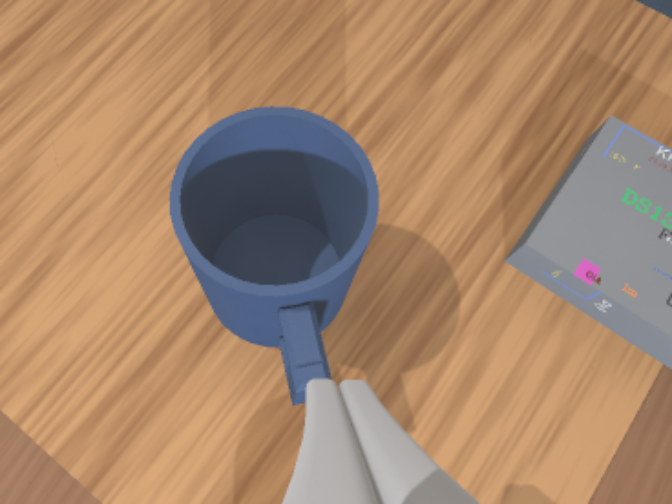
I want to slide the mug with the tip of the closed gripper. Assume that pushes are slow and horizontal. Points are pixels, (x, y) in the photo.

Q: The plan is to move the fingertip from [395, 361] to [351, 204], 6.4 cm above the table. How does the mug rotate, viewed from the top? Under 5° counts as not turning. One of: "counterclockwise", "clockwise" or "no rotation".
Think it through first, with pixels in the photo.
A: In the photo, it goes mostly up.
The center of mass is at [278, 263]. Projected to the push's height, it's at [278, 239].
The push's line passes right of the center of mass.
Pushing up, right of the center of mass, turns it counterclockwise.
Answer: counterclockwise
